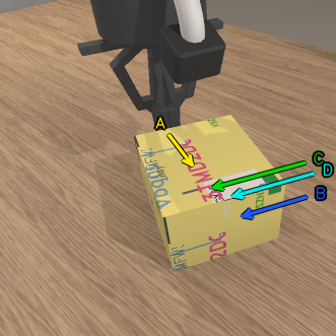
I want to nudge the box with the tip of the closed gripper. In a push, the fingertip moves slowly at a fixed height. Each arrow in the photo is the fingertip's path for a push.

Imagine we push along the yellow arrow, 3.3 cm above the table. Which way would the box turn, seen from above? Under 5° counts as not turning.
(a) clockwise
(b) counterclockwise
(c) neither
c
